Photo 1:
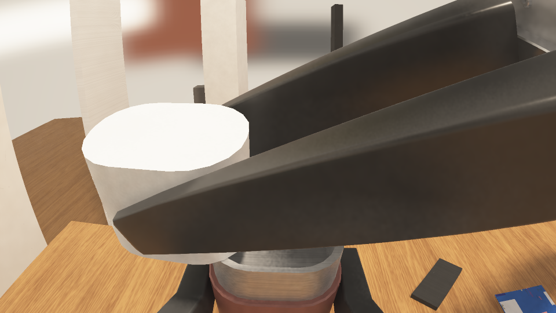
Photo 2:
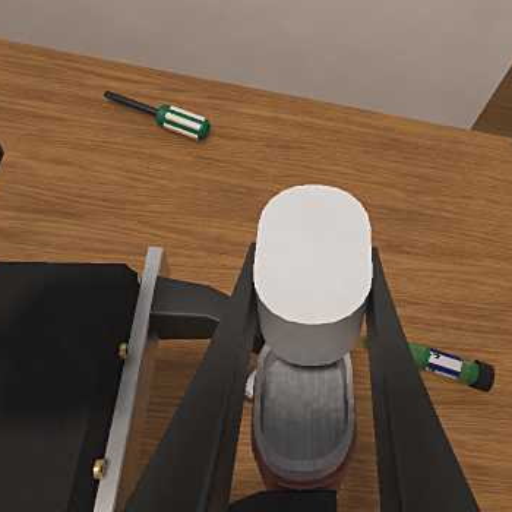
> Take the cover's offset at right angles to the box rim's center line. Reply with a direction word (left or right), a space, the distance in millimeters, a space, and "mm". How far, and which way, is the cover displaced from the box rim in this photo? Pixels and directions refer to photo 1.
left 28.4 mm
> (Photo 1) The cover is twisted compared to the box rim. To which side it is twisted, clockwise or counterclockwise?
Clockwise
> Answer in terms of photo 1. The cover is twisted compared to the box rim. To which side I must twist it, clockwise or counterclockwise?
Counterclockwise
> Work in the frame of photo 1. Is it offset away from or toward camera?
Away
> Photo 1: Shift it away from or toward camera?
Toward
